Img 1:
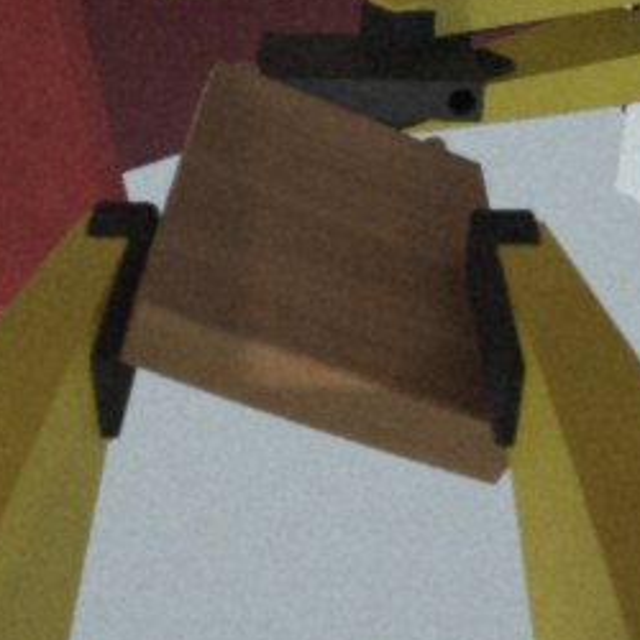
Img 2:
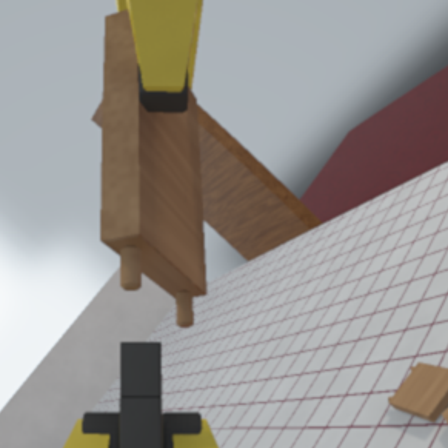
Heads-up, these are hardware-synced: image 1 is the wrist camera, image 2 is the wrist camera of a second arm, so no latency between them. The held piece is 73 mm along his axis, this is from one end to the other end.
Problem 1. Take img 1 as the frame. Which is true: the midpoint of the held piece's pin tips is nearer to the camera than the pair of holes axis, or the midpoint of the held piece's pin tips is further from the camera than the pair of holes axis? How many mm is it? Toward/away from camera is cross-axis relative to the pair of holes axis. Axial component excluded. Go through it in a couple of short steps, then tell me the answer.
Img 1: leading end at [341, 109], pair of holes at [368, 100]
Img 2: leading end at [160, 309], pair of holes at [142, 362]
Let g be the gap along the axis, d the offset away from img 1's camera, and s the offset to the right in img 1
s ≈ -4.6 mm
In img 1 it looks 1.3 mm out along the axis: 0.4 g + 0.91 d + 0.03 s = 1.3
In img 2 it looks 12.2 mm out along the axis: 0.98 g + 0.01 d + 0.19 s = 12.2
Solving: g = 13.4 mm, d = -4.3 mm
Answer: 4.3 mm nearer
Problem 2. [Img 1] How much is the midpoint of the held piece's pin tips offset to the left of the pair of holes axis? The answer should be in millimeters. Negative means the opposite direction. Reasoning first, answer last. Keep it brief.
Leading end at [341, 109], pair of holes at [368, 100]
Gap along the axis ≈ 13.4 mm
Pushed straight in, it lands at [341, 78]
Its miss has a component of 25.9 px to the left
Scale that way ≈ 5.67 px/mm
Offset = 25.9 / 5.67 = 4.6 mm
Answer: 4.6
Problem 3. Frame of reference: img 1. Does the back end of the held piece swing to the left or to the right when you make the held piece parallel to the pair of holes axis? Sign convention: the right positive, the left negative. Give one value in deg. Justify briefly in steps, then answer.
Leading end at [341, 109]
50 mm back along its center line: [333, 282]
If it were straight, that would be at [341, 277]
The difference has a component of 8.0 px to the left
At about 8.17 px/mm, that's 8.0 / 8.17 = 1.0 mm
Its back end leans asin(1.0 / 50) = 1° that way, so its leading end points to the right
Answer: 1
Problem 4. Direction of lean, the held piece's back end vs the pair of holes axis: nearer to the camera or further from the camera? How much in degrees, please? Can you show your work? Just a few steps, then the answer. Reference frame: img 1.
If it were straight, the held piece would be seen about 24° from end-on
It's seen about 25° from end-on
Its back end leans 25 - 24 = 1° further from the camera, so its leading end points nearer to the camera
Answer: 1 degree further
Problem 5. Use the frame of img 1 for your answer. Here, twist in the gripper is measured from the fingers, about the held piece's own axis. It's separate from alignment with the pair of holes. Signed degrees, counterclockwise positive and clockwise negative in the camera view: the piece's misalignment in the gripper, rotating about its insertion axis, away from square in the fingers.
-22°
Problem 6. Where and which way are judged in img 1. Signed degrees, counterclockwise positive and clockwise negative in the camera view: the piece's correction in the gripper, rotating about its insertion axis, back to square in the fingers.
22°
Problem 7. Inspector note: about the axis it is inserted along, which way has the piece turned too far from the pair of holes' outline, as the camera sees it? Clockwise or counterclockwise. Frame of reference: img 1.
clockwise
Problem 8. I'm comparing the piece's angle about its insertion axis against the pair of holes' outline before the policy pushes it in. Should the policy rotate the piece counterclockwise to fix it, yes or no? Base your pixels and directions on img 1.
Yes.
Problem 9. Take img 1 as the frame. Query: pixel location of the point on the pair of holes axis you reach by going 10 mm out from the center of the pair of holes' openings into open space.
[369, 124]
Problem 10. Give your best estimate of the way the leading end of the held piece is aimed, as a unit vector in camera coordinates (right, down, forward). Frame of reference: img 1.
[0.01, -0.41, 0.91]
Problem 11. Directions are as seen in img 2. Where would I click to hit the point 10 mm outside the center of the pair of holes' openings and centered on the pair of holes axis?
[142, 318]
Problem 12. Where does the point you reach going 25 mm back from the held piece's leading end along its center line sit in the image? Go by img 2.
[158, 211]
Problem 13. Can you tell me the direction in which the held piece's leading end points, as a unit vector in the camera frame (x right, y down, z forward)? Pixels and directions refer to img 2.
[0.02, 0.97, -0.25]
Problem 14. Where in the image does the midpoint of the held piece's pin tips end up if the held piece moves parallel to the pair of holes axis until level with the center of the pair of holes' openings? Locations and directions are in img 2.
[161, 366]
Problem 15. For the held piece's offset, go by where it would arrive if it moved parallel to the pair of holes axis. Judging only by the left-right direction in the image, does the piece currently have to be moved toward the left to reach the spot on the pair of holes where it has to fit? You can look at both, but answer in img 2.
Yes
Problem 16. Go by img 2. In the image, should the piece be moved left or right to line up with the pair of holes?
Left
